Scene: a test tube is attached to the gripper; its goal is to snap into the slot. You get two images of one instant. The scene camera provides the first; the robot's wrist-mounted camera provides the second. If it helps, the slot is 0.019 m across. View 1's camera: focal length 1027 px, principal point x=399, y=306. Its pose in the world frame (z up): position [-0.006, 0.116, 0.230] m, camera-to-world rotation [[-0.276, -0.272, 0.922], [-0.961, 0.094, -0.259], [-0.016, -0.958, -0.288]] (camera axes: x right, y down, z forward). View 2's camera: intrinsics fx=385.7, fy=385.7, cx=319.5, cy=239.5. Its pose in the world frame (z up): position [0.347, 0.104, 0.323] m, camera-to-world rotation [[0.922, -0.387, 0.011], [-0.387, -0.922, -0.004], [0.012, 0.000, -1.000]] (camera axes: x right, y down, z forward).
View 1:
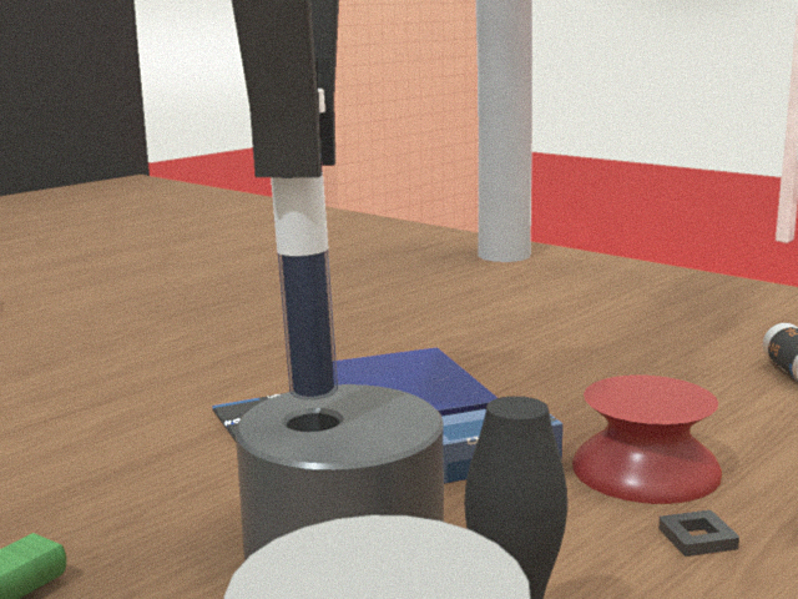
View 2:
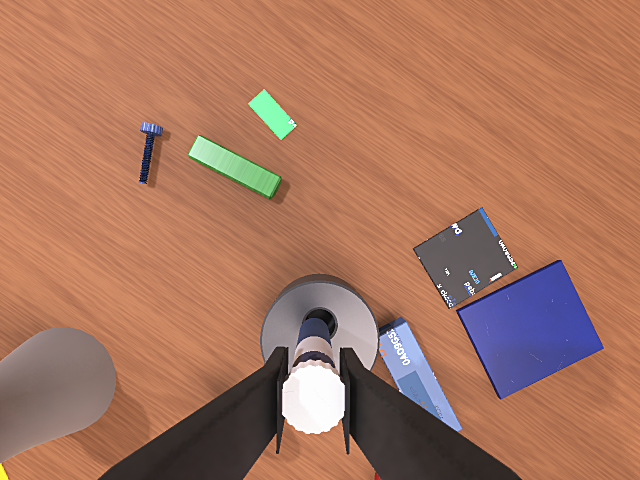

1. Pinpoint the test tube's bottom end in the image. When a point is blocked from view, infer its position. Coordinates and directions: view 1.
x=314, y=391
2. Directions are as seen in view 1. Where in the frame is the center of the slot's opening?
x=312, y=419
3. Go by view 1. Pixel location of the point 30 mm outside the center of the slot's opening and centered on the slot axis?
x=309, y=339
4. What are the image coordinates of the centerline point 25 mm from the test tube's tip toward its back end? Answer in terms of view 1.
x=308, y=323
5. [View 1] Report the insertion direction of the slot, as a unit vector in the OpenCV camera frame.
[0.02, 0.96, 0.29]
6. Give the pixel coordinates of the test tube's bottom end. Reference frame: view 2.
x=314, y=332
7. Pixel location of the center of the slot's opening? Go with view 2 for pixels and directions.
x=319, y=324
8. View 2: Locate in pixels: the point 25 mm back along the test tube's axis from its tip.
x=314, y=342
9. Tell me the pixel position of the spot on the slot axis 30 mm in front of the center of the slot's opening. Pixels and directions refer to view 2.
x=320, y=337
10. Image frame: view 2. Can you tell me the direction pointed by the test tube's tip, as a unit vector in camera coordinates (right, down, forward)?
[-0.01, 0.03, 1.00]
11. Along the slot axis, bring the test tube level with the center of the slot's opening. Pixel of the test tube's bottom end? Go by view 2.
x=314, y=327
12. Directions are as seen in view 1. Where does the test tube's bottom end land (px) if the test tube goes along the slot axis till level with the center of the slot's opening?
x=315, y=423
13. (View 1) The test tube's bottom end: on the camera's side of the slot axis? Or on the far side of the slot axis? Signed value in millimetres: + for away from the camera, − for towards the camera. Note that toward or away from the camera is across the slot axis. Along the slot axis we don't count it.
-3.7
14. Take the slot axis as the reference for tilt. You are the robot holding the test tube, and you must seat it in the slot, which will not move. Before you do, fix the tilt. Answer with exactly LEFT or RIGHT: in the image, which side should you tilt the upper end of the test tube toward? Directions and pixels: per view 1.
RIGHT
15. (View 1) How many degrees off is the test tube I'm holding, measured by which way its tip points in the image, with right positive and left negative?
2°
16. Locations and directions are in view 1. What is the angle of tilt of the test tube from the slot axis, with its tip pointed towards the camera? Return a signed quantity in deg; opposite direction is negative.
1
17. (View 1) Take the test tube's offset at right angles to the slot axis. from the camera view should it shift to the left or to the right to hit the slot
to the left
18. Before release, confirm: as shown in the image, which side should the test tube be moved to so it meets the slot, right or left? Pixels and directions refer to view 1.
Left
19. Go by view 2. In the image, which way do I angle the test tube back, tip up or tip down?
Tip up
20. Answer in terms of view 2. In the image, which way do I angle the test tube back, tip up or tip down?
Tip up
